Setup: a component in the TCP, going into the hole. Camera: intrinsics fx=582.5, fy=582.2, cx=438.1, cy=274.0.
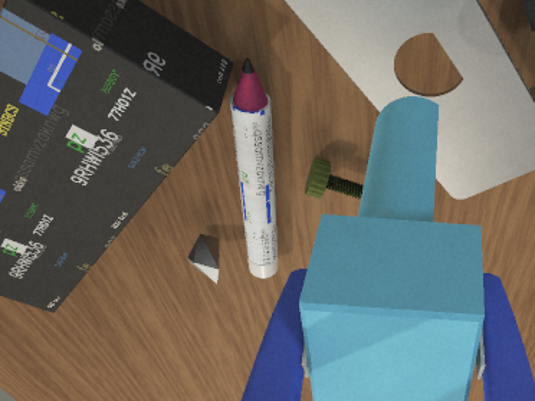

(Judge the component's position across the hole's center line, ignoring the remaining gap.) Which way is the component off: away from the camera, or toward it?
away
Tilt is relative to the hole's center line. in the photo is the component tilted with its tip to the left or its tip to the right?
right
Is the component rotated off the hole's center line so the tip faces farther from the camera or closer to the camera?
Farther
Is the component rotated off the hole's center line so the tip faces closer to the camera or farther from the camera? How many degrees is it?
Farther, 9°
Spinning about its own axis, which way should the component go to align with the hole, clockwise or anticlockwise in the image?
It should go anticlockwise.
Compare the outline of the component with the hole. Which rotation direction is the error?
Clockwise
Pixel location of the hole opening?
x=430, y=66
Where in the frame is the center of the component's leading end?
x=414, y=132
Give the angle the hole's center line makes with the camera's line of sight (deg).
35°
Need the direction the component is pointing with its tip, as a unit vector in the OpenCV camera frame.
[0.03, -0.71, 0.70]
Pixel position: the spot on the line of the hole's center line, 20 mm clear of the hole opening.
x=431, y=104
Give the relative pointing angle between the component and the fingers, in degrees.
9°
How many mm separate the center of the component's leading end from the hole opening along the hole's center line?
29 mm
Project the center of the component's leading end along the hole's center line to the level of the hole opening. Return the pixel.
x=414, y=75
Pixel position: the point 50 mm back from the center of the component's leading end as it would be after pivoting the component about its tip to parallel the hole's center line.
x=414, y=258
